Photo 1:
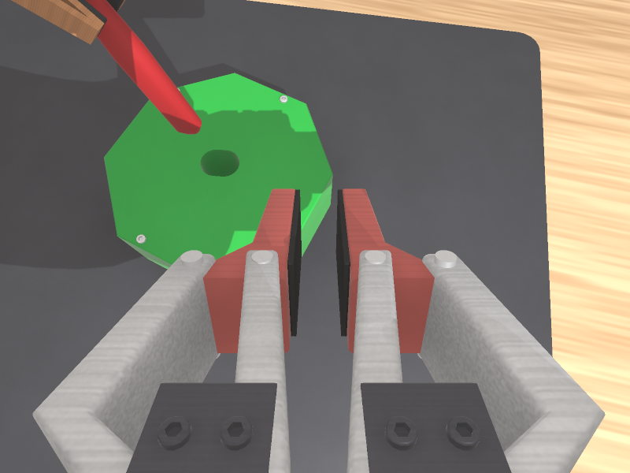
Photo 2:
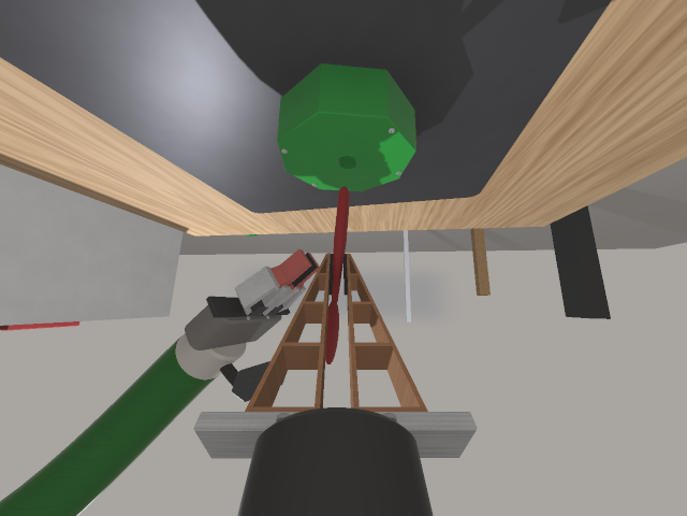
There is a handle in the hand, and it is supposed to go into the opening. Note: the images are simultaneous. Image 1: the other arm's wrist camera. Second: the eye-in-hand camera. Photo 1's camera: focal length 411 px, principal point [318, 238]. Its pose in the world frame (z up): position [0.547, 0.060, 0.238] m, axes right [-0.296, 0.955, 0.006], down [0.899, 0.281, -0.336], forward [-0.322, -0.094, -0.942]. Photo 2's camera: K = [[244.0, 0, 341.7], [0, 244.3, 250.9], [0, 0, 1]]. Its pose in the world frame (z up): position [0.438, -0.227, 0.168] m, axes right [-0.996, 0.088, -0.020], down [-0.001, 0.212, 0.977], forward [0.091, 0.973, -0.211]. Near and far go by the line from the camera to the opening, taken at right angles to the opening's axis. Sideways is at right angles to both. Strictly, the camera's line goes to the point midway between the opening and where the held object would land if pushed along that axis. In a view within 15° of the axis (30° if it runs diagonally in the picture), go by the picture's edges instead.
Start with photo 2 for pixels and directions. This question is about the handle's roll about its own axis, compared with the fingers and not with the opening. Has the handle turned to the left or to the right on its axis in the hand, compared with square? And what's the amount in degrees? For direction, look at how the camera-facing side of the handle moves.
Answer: 16° left
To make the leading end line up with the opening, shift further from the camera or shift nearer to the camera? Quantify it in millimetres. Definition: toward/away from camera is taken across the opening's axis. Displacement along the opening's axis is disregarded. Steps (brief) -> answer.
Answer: Photo 2: leading end at [344, 189], opening at [347, 162]
Photo 1: leading end at [192, 129], opening at [219, 162]
Let g be the gap along the axis, d the offset away from photo 2's camera, and s the offset to the right in photo 2
s ≈ -1.8 mm
In photo 2 it looks 21.8 mm out along the axis: 0.85 g + 0.53 d = 21.8
In photo 1 it looks 18.8 mm out along the axis: 0.54 g - 0.61 d + 0.58 s = 18.8
Solving: g = 29.6 mm, d = -6.3 mm
Final answer: 6.3 mm further
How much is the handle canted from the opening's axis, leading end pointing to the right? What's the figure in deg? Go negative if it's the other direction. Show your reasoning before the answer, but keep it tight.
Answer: Leading end at [344, 189]
50 mm back along its center line: [340, 240]
If it were straight, that would be at [343, 245]
The difference has a component of 3.6 px to the left
At about 1.23 px/mm, that's 3.6 / 1.23 = 2.9 mm
Its tail end leans asin(2.9 / 50) = 3° that way, so its leading end points to the right
Final answer: 3
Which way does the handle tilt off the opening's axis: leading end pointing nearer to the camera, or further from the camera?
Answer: further
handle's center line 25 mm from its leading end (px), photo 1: [163, 94]
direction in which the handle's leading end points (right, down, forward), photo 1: [0.20, 0.35, 0.92]
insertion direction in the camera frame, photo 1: [-0.01, 0.34, 0.94]
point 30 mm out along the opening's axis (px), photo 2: [346, 192]
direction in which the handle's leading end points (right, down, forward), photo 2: [0.08, -0.91, 0.40]
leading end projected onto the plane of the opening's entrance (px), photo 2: [345, 158]
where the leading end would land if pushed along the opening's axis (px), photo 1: [207, 161]
